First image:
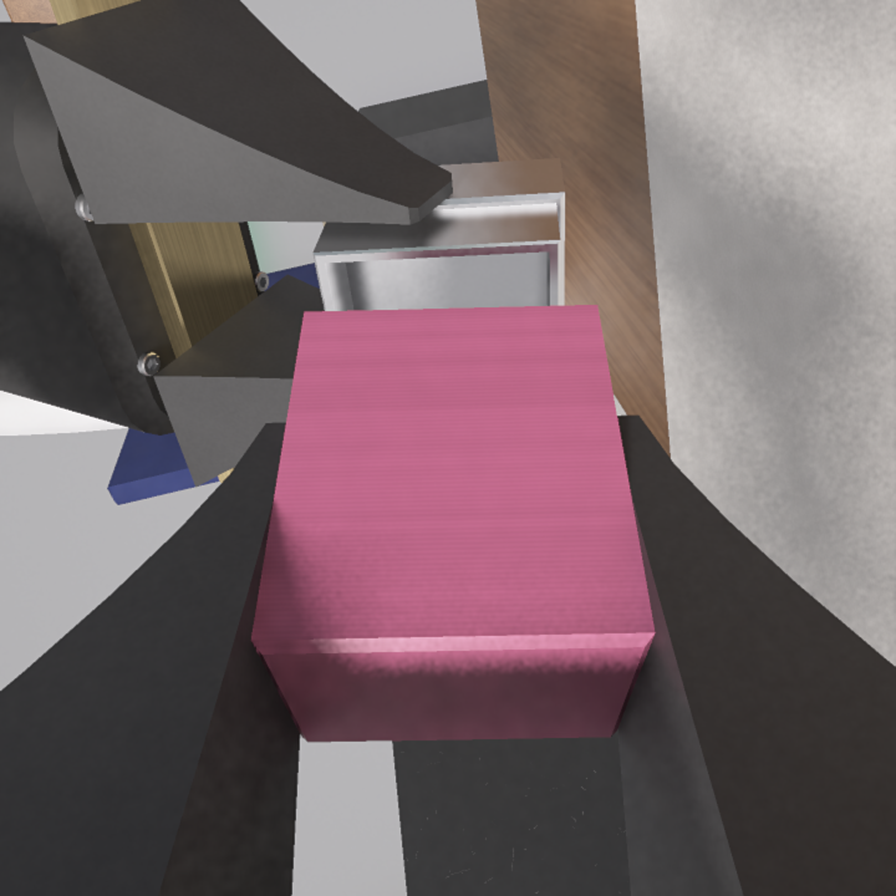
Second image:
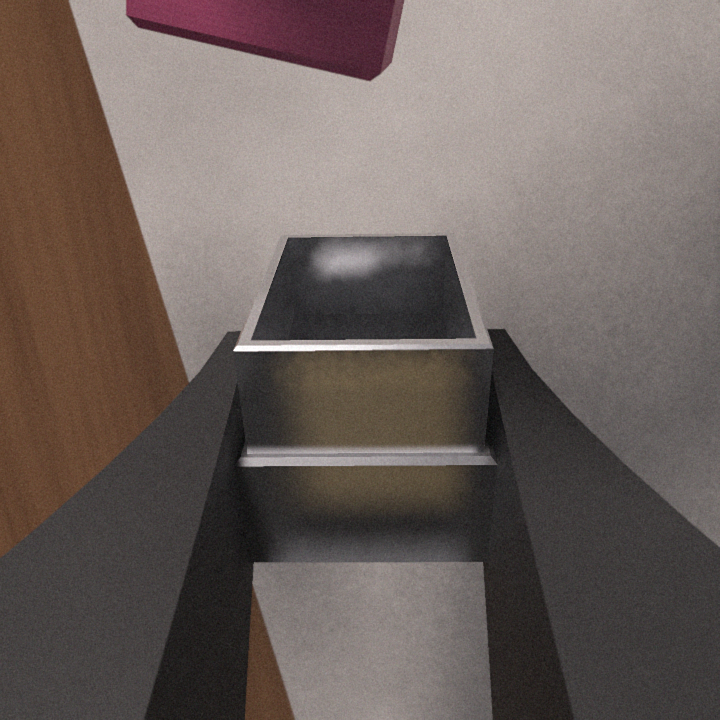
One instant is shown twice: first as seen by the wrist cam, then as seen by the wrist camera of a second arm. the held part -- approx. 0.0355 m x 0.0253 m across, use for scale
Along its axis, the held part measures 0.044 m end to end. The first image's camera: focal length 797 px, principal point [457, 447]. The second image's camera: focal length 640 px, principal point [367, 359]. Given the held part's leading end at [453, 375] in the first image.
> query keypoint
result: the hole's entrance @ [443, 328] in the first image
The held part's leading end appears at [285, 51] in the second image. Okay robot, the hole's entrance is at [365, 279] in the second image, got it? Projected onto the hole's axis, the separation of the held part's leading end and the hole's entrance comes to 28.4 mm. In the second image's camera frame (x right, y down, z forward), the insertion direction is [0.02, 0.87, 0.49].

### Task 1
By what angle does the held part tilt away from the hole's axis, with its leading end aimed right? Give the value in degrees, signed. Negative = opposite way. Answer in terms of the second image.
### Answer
-13
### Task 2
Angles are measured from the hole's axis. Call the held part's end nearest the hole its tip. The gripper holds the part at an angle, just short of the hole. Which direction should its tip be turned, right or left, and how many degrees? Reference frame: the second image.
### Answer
Right, 13 degrees
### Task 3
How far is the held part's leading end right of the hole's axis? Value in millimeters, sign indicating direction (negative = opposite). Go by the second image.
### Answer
-9
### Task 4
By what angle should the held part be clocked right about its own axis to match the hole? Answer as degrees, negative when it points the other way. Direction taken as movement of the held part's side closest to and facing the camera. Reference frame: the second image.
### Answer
3
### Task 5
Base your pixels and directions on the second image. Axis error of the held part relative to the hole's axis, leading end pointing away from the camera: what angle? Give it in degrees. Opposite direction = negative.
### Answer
-1
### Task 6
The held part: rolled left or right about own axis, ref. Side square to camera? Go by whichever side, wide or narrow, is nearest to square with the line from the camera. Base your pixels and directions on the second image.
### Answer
left
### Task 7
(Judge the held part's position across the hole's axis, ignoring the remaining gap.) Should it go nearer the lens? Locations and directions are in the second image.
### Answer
Yes
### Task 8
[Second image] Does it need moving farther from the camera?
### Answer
No.
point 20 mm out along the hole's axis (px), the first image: [434, 396]
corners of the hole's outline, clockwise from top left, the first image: [324, 263], [549, 251], [550, 387], [350, 394]
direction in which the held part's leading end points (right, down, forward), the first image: [-0.01, -0.78, 0.62]
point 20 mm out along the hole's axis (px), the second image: [362, 128]
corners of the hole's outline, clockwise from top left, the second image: [288, 237], [446, 235], [476, 338], [250, 340]
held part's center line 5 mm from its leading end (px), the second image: [291, 6]
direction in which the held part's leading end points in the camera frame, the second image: [-0.20, 0.87, 0.45]
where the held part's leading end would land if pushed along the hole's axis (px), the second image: [300, 268]
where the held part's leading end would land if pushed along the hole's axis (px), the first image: [462, 276]
